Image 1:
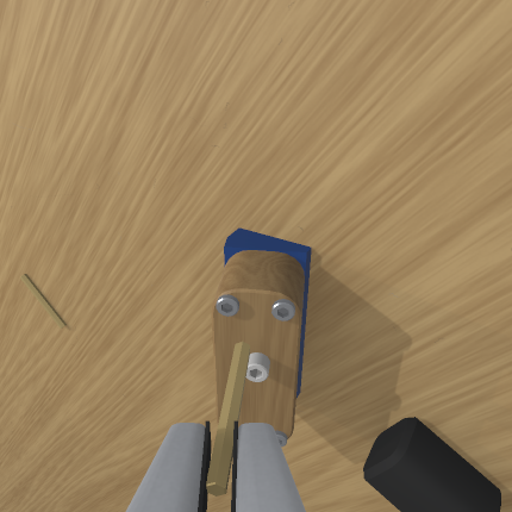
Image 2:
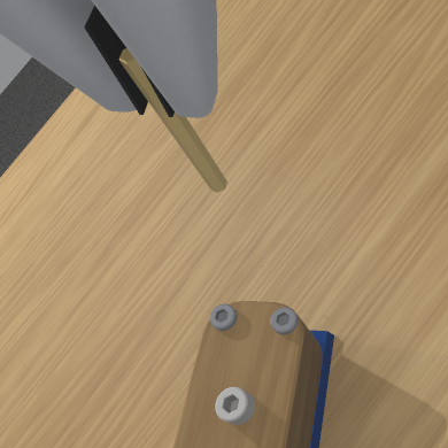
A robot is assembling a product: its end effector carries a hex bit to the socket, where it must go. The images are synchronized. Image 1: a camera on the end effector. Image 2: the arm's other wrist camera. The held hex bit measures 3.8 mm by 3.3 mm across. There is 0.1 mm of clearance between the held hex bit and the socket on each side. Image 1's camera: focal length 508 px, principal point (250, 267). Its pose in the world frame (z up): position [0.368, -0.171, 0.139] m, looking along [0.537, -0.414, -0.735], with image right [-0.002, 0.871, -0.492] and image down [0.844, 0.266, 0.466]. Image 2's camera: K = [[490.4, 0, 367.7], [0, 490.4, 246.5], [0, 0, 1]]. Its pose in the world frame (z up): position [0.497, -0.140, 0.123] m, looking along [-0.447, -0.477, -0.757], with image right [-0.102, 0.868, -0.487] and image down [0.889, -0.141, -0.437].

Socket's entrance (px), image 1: (256, 374)
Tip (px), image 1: (242, 347)
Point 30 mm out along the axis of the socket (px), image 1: (241, 454)
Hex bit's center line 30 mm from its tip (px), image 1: (220, 465)
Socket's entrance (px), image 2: (230, 403)
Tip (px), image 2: (219, 185)
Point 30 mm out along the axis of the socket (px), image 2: (167, 374)
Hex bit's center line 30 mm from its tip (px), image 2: (146, 77)
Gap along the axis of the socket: 32.0 mm
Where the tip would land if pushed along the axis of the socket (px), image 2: (266, 253)
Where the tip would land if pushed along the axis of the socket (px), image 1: (259, 269)
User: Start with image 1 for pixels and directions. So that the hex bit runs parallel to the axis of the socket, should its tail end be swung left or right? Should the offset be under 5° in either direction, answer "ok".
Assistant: ok
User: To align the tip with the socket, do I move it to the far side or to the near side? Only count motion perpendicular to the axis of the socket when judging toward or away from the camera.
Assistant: Far side
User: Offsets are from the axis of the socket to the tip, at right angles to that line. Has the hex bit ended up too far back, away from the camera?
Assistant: No
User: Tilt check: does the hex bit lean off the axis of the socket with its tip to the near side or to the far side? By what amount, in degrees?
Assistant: 0°
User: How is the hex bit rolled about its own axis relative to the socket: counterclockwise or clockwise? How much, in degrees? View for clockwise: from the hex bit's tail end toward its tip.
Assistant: 0°
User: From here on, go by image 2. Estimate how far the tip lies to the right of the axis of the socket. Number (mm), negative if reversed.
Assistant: +4.8
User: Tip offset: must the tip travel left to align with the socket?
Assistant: Yes
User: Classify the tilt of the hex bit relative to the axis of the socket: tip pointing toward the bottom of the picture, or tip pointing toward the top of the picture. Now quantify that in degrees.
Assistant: 0°
